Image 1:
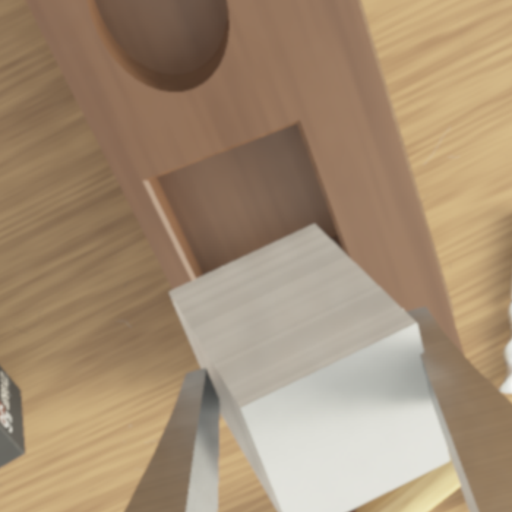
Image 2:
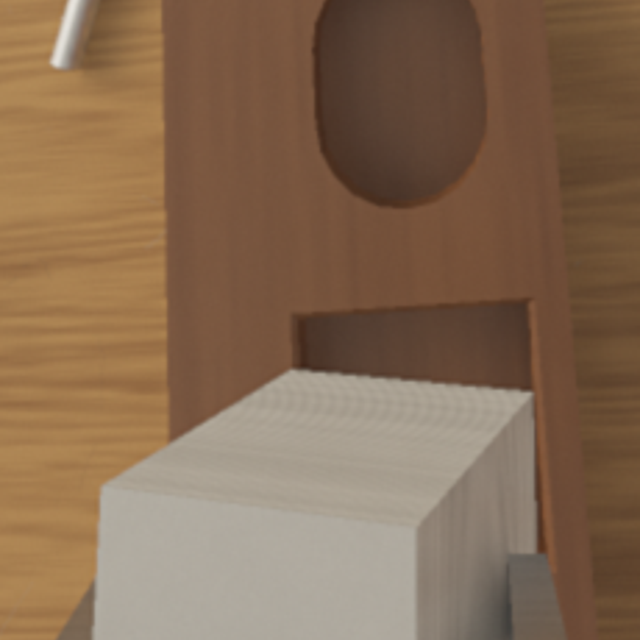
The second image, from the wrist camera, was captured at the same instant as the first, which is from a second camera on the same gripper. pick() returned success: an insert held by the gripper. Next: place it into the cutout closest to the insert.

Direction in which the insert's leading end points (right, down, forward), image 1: [-0.32, -0.50, 0.80]
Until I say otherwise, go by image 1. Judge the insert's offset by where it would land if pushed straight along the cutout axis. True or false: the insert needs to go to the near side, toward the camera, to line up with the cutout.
True
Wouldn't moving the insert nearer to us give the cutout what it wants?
Yes
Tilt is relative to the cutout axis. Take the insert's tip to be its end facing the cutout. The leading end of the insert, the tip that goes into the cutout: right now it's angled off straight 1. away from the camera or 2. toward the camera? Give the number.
1
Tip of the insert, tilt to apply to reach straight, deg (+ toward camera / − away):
4°
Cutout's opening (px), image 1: (249, 220)
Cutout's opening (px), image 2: (420, 440)
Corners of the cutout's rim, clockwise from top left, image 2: (296, 319), (529, 304), (549, 565), (306, 581)
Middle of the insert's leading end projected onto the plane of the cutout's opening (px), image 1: (253, 228)
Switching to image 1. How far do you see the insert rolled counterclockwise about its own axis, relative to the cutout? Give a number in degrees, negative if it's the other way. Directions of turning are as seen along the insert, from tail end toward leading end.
-4
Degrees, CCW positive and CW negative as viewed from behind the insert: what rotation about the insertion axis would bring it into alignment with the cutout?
4°
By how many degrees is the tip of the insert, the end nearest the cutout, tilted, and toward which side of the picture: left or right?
17° to the left
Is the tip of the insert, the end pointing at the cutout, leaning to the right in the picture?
No
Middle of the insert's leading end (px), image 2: (407, 524)
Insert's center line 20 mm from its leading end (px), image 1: (299, 366)
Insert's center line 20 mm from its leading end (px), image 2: (348, 590)
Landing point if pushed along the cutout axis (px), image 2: (418, 424)
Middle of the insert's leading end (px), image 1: (265, 321)
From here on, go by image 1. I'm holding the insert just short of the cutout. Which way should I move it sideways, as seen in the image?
Left.
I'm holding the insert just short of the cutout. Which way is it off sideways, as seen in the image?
Right.
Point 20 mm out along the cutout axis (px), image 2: (415, 484)
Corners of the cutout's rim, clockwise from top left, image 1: (147, 182), (297, 125), (345, 256), (207, 304)
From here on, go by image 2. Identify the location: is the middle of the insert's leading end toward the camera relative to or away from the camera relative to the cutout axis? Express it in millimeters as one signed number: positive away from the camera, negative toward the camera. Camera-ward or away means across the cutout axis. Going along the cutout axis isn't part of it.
-2
